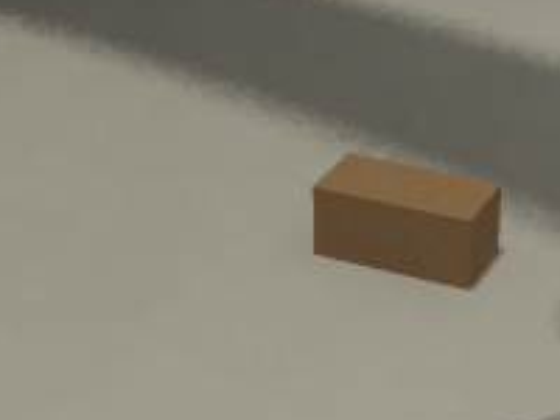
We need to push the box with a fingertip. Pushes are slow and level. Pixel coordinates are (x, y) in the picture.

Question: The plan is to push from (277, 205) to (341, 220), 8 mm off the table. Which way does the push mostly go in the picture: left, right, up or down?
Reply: right

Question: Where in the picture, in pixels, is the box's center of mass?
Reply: (406, 219)

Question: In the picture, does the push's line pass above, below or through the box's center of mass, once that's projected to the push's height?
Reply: Through it

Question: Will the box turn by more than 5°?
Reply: No.
